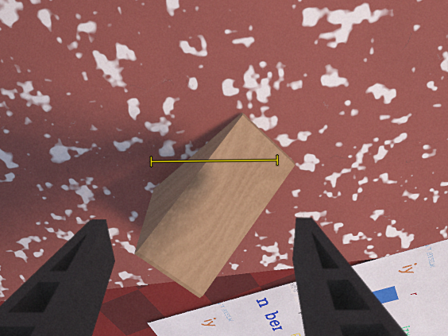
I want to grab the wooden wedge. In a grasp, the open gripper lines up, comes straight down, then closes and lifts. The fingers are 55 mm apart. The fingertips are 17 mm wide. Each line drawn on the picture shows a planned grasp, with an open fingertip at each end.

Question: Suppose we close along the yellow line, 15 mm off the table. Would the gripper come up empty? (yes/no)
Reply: yes
